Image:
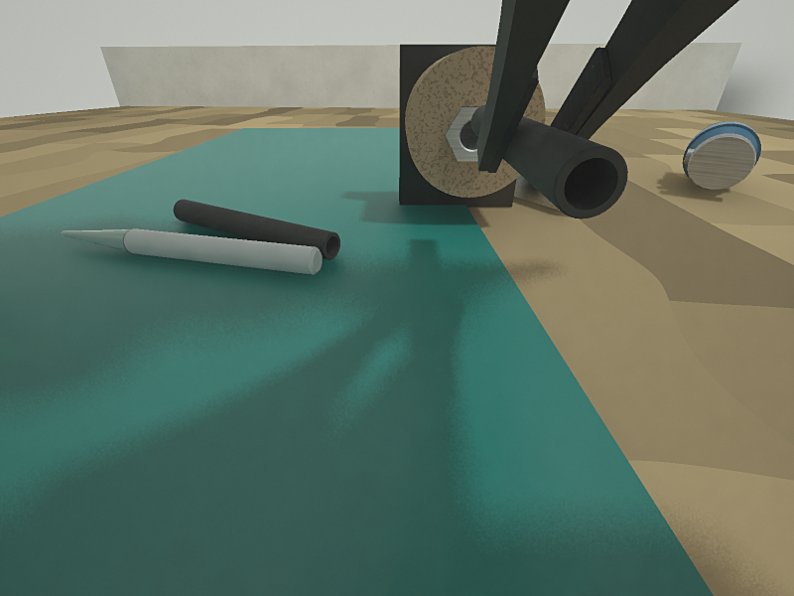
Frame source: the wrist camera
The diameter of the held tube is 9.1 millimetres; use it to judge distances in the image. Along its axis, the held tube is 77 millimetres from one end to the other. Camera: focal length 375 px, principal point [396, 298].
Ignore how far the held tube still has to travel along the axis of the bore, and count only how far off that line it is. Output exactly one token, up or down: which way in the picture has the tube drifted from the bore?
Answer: up
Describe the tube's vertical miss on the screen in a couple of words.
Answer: Too far up
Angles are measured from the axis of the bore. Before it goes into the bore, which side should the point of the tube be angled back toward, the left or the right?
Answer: It should be angled back toward the left.
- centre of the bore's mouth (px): [474, 135]
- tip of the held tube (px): [486, 121]
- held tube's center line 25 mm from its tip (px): [503, 132]
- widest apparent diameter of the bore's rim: 31 px
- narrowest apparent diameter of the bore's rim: 27 px
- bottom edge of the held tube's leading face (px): [484, 137]
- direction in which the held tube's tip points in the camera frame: [0.03, -0.51, 0.86]
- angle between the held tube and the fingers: 44°
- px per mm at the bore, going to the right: 2.8
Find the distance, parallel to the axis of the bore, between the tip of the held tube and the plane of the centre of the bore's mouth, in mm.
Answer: Hard to tell when looking along the axis: probably 12 to 28 mm. A side view would help.
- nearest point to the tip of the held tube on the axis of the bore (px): [484, 143]
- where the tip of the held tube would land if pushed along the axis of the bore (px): [475, 115]
